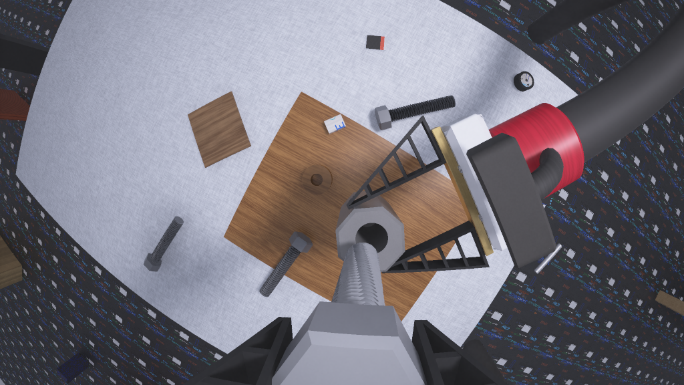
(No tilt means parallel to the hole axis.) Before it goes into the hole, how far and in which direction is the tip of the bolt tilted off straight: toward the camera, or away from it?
5° away from the camera
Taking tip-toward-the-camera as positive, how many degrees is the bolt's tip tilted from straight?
-5 degrees
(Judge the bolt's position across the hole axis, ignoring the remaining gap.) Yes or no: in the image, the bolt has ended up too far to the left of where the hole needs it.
Yes
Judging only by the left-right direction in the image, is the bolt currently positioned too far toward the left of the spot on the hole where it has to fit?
Yes
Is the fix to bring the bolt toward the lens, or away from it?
Toward the lens, 7.2 mm.
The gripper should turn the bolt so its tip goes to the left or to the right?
So the tip goes to the left.
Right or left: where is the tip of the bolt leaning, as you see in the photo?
right
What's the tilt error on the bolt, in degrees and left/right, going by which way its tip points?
2° right
